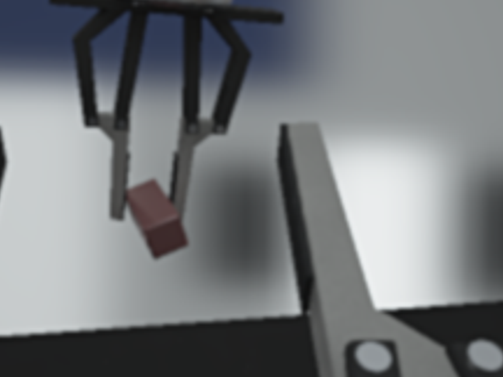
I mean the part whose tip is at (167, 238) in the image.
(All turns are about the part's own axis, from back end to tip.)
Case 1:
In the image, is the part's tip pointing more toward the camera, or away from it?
Toward
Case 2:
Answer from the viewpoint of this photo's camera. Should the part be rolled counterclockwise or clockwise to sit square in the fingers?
Clockwise
